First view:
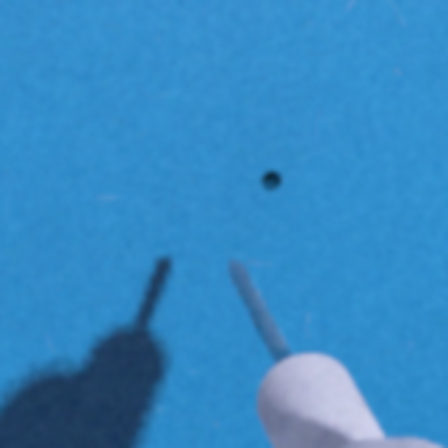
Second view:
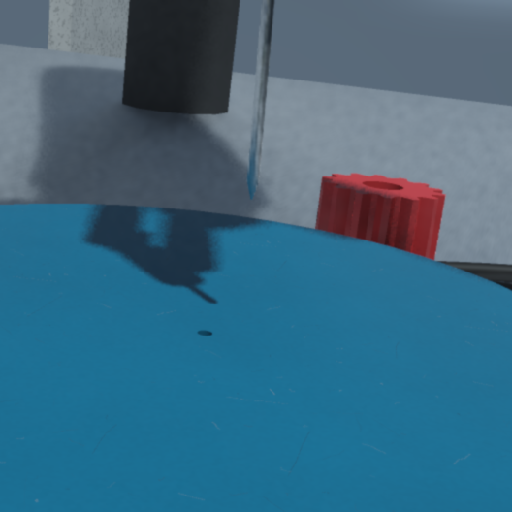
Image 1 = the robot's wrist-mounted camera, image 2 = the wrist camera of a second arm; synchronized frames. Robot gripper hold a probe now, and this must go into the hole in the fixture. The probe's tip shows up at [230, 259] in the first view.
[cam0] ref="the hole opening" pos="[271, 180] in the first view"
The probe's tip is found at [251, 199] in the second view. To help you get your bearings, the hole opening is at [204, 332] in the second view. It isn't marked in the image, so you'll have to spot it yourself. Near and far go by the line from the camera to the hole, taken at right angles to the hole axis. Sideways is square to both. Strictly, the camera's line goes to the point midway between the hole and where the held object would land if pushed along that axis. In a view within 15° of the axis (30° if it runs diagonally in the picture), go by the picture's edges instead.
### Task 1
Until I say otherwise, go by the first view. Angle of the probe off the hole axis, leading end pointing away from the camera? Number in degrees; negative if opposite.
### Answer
-2
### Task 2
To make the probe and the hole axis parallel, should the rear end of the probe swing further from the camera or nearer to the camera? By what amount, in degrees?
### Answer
nearer, 2°
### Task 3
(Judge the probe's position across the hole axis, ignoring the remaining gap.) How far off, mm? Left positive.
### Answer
8.1 mm
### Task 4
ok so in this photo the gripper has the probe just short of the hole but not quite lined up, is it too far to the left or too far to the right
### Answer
too far to the left
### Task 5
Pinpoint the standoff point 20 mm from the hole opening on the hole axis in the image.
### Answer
[314, 247]
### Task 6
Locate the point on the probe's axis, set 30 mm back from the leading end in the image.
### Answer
[299, 389]
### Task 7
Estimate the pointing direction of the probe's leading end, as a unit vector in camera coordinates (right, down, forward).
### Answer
[-0.27, -0.54, 0.80]
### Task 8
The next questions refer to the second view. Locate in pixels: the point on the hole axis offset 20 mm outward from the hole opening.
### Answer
[217, 206]
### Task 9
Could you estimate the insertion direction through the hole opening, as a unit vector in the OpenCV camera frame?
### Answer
[-0.09, 0.96, 0.28]
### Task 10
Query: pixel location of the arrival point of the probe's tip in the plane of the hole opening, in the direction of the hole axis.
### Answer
[238, 320]
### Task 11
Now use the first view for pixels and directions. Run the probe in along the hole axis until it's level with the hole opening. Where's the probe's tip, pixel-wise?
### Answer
[192, 191]
